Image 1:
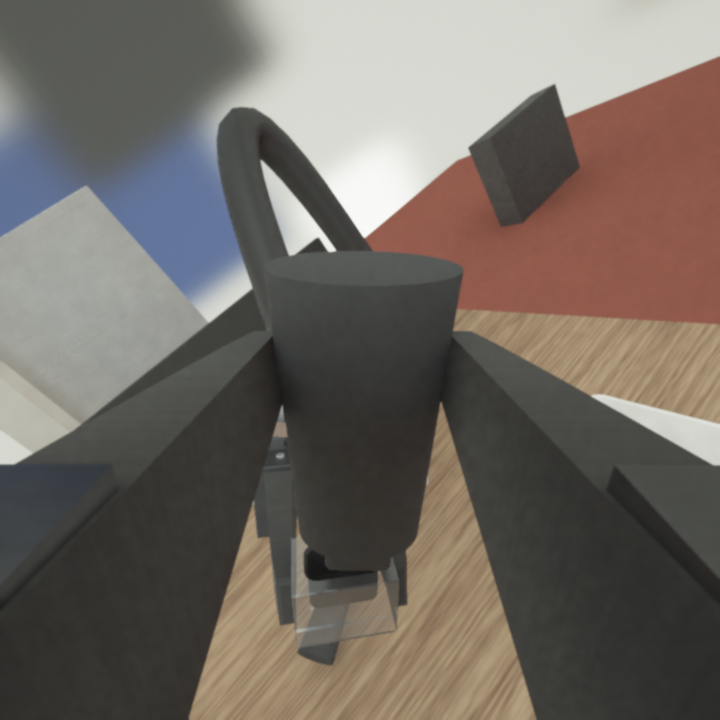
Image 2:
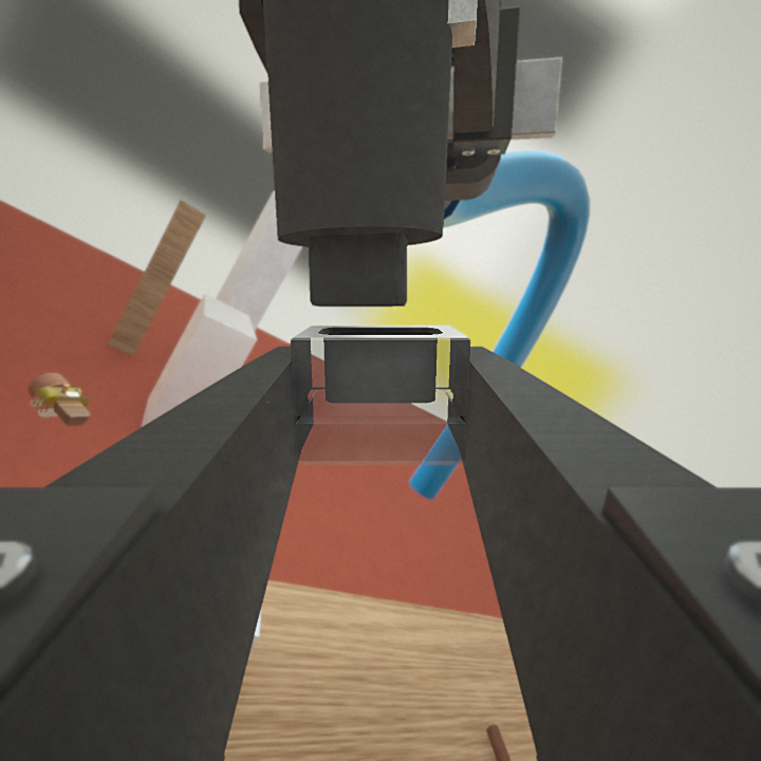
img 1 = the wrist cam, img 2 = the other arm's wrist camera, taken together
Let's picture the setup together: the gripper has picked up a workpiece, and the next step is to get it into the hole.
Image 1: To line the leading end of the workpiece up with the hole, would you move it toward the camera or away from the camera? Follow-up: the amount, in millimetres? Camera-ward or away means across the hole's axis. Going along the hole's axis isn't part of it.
Away, 3.7 mm
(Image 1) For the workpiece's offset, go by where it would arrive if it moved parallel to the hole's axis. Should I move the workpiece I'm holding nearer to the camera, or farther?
I should move it farther.
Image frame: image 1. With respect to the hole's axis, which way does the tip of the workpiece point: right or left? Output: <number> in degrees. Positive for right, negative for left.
-1
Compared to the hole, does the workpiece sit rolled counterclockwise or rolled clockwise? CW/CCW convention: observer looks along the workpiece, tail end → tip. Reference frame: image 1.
Clockwise
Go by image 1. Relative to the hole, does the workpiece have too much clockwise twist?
Yes.
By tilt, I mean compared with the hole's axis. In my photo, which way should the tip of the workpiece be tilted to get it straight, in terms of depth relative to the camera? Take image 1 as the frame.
Toward the camera
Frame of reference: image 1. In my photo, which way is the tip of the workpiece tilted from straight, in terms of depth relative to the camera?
Away from the camera
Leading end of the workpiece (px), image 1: (357, 557)
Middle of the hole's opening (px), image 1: (342, 557)
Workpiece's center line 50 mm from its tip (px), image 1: (360, 420)
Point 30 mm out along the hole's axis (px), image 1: (339, 479)
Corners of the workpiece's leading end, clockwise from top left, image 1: (328, 544), (387, 545), (389, 570), (326, 570)
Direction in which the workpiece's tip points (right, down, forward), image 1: [-0.01, 0.88, 0.48]
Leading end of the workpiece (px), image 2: (359, 306)
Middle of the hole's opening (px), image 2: (380, 330)
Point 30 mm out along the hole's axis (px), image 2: (380, 161)
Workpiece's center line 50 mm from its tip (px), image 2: (357, 32)
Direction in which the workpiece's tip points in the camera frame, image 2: [0.00, 0.99, 0.13]
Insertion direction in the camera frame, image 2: [0.00, 0.97, 0.23]
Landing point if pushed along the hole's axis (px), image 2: (359, 328)
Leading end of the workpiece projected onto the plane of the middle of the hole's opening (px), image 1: (358, 568)
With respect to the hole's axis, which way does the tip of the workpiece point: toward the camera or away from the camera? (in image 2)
Toward
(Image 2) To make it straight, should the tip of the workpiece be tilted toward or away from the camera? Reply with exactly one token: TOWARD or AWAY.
AWAY
